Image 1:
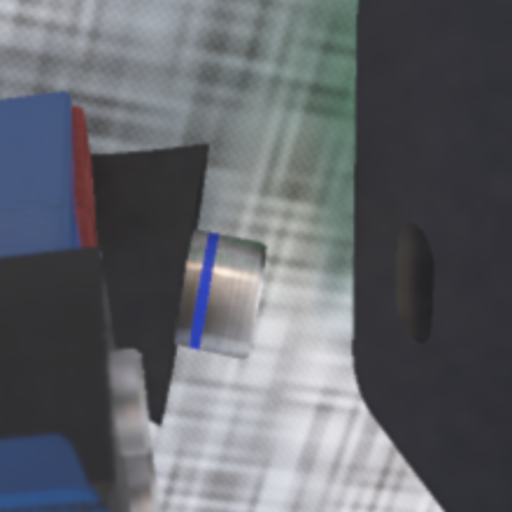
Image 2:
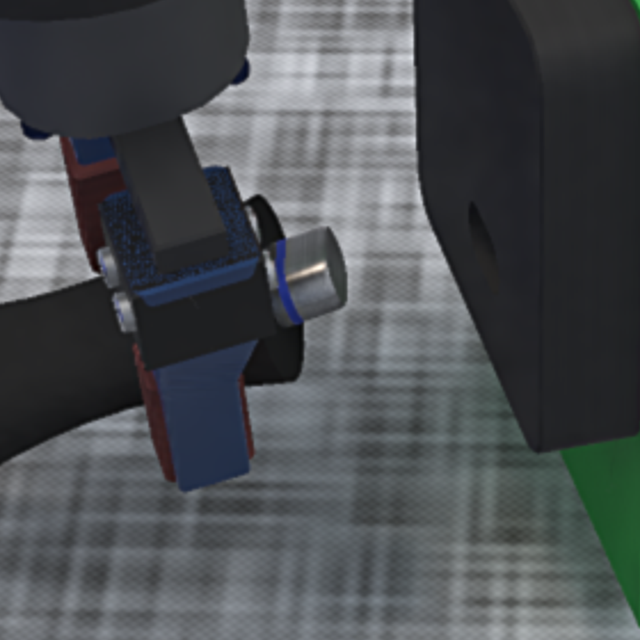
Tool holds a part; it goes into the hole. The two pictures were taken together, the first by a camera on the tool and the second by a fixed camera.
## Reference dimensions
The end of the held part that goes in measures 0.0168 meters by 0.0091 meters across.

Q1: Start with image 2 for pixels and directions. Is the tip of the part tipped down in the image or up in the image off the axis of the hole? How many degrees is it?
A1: Up, 9.0 deg
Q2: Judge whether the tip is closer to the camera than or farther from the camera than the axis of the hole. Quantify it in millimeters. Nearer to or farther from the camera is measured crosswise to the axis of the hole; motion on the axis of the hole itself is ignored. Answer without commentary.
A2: Closer, 0.1 mm
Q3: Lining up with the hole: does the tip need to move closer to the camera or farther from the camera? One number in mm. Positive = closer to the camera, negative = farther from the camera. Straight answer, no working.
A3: -0.1
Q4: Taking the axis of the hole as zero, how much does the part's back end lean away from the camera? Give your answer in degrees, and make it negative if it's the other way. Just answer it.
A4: 20.9
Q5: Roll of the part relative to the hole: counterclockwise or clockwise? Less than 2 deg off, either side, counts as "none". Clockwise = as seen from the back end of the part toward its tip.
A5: Counterclockwise
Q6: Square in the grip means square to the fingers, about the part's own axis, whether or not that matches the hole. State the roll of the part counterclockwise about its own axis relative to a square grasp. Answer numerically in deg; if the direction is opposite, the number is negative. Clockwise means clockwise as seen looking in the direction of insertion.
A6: 25.1
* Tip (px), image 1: [257, 301]
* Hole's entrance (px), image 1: [414, 282]
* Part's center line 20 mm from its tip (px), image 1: [116, 272]
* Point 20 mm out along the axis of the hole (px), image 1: [275, 300]
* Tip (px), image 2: [336, 265]
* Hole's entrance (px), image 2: [483, 247]
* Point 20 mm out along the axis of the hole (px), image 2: [356, 269]
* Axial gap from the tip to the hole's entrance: 22.9 mm
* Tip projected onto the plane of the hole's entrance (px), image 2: [482, 240]
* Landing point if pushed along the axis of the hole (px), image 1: [417, 281]
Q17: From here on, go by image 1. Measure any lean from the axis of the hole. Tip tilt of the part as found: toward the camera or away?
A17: As found, the tip is tilted 12.4° toward the camera.
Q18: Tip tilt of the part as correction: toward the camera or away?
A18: As correction, the tip should be tilted 12.4° away from the camera.
